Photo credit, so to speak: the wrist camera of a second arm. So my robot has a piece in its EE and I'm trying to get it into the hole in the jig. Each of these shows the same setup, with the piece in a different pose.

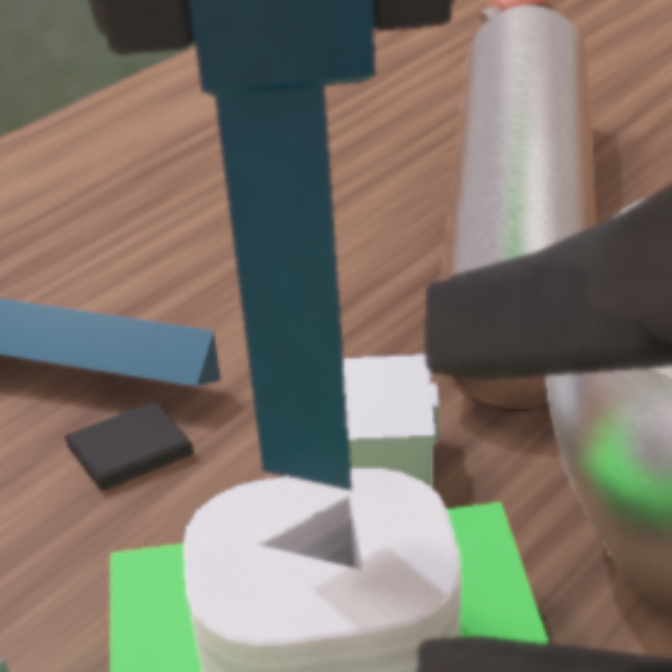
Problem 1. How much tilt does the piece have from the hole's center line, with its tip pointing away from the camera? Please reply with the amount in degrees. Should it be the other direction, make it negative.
0.0

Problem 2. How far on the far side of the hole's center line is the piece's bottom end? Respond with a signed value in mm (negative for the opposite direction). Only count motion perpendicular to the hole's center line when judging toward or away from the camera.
-1.8

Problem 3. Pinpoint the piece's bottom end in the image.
(318, 464)

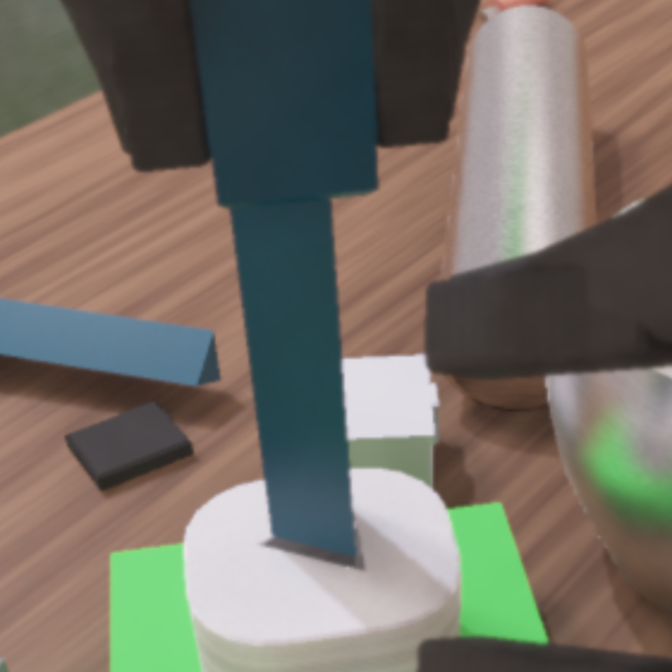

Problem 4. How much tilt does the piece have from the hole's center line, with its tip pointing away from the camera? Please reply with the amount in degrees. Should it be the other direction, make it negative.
0.0

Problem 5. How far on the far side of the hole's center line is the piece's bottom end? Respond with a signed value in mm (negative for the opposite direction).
0.0

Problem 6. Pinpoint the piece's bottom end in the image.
(324, 529)

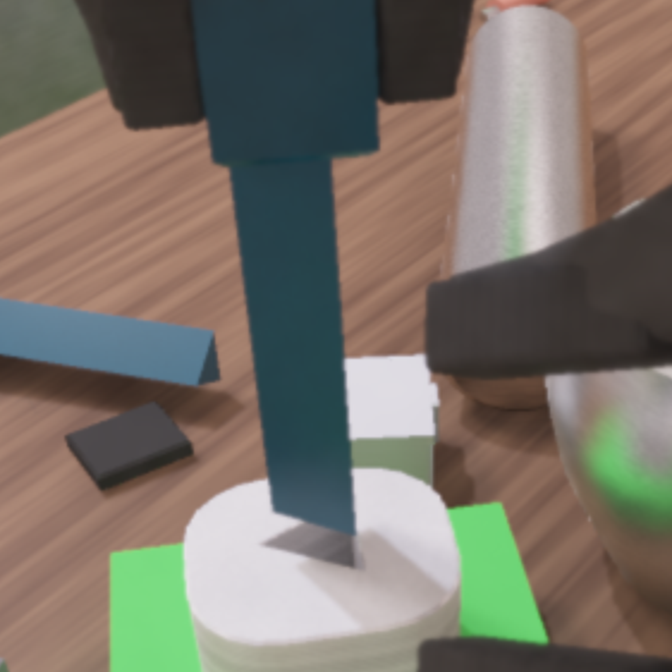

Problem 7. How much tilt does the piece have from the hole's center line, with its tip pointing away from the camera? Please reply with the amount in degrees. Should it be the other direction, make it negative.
0.0

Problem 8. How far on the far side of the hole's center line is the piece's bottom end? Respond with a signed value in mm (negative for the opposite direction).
-1.6

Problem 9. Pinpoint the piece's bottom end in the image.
(326, 507)

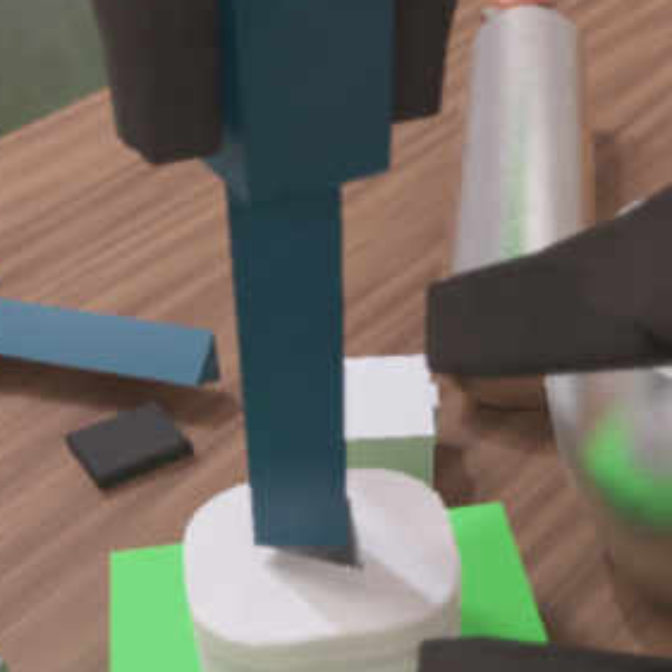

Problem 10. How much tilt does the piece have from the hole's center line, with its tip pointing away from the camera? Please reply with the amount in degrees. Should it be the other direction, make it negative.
-0.2

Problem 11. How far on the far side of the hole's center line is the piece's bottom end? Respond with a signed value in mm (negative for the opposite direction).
-0.4

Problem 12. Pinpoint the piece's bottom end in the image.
(302, 528)
